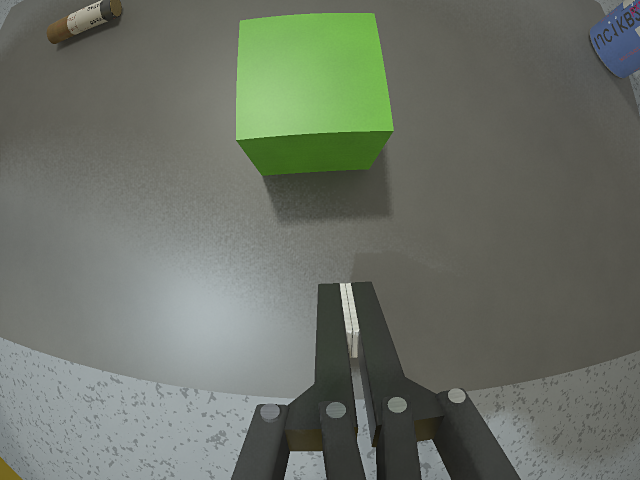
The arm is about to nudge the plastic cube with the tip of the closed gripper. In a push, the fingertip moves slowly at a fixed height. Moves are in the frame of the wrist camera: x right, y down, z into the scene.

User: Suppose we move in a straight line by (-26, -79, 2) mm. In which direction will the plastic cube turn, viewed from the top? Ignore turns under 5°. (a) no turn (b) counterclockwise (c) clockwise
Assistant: c
